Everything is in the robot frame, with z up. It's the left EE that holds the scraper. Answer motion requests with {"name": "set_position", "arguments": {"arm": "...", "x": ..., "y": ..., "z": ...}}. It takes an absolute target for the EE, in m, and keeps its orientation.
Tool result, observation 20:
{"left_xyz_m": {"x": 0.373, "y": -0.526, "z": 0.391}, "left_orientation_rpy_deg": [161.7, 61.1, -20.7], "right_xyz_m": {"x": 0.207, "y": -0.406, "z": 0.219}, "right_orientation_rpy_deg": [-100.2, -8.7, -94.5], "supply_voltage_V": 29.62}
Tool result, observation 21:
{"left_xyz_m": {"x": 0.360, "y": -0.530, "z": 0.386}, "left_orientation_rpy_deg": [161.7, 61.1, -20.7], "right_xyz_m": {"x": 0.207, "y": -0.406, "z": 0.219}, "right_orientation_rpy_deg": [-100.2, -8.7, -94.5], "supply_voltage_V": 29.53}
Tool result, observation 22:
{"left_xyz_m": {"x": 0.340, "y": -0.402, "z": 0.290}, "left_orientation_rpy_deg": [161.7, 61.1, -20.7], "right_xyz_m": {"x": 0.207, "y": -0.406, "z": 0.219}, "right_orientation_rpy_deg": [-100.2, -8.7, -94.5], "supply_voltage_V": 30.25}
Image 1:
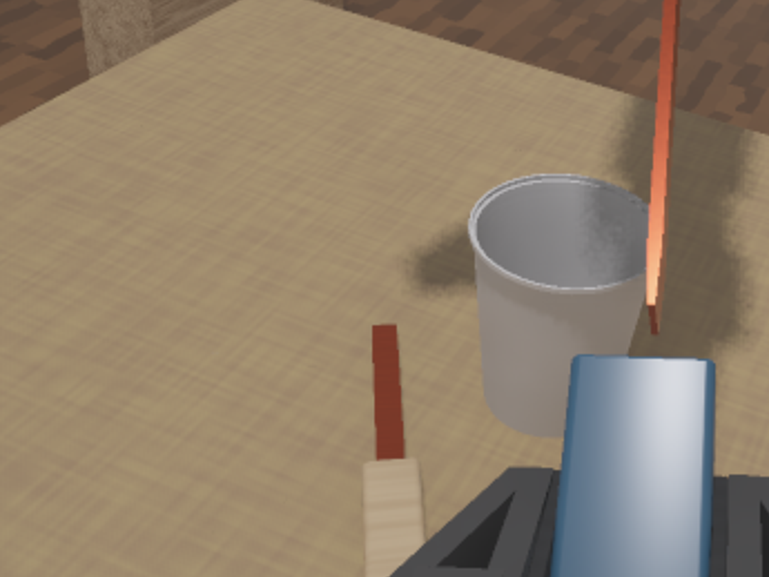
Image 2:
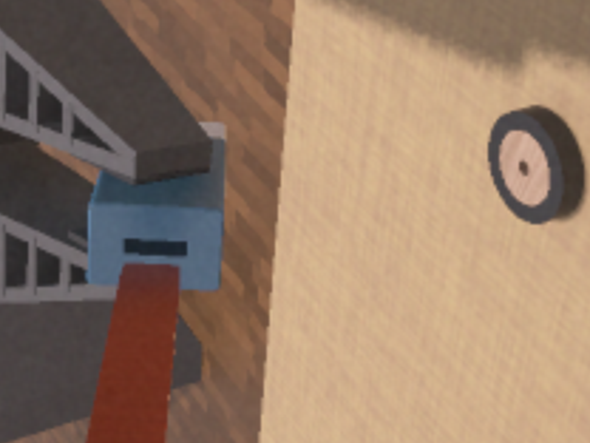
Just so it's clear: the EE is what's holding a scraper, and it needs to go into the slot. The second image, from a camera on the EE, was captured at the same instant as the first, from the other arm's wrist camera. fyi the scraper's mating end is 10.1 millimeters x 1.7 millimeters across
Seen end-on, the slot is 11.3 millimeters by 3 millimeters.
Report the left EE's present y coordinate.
-0.402 m
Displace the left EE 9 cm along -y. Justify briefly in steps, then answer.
Now at {"x": 0.340, "y": -0.402, "z": 0.290}
Move by {"x": 0.000, "y": -0.090, "z": 0.000}
x: 0.340 + 0.000 = 0.340
y: -0.402 - 0.090 = -0.492
z: 0.290 + 0.000 = 0.290
So: {"name": "set_position", "arguments": {"arm": "left", "x": 0.340, "y": -0.492, "z": 0.290}}
